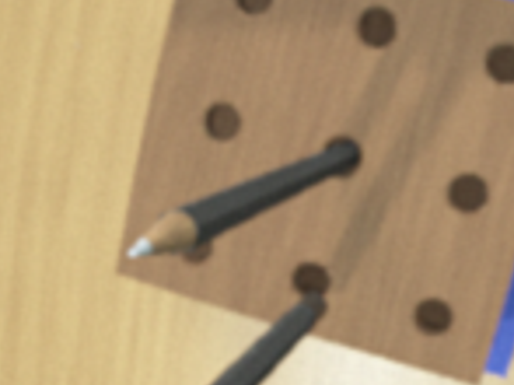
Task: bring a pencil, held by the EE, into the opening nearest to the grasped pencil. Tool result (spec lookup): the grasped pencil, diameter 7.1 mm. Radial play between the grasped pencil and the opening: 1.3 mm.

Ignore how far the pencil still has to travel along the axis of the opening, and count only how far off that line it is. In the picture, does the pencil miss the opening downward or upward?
It misses downward in the picture.
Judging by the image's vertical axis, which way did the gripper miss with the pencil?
Down
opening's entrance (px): (311, 281)
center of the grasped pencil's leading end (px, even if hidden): (315, 305)
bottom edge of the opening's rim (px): (312, 300)
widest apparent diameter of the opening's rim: 38 px
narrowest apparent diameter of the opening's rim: 36 px
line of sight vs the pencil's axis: 21.3°
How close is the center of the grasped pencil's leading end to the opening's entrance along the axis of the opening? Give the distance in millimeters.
Hard to tell from this far: probably 6 to 31 mm. A closer look would settle it.
